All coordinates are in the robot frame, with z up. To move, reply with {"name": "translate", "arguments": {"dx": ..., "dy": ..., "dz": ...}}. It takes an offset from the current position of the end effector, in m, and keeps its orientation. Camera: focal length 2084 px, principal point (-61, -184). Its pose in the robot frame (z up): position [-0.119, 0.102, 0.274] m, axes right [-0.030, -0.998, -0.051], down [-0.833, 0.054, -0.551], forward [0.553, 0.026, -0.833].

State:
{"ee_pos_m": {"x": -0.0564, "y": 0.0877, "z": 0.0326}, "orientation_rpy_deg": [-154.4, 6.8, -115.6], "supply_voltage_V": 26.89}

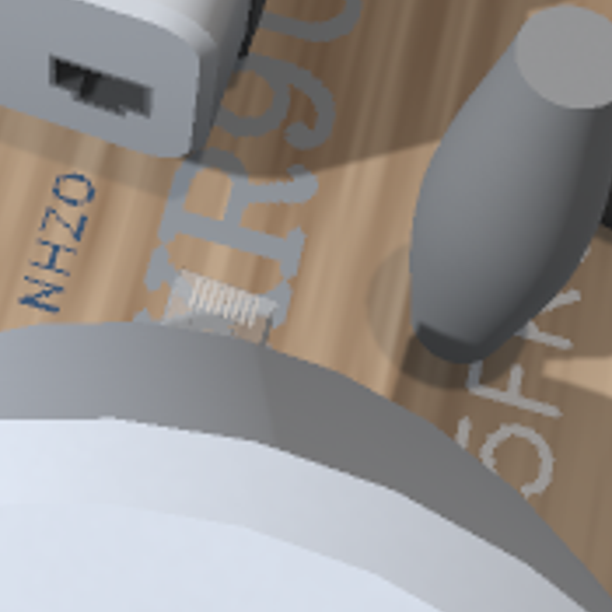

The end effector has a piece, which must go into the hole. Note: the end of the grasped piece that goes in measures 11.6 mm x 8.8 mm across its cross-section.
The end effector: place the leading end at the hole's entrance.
{"name": "translate", "arguments": {"dx": 0.0327, "dy": 0.0120, "dz": -0.0114}}

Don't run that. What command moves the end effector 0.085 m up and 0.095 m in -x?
{"name": "translate", "arguments": {"dx": -0.0950, "dy": 0.0000, "dz": 0.0850}}
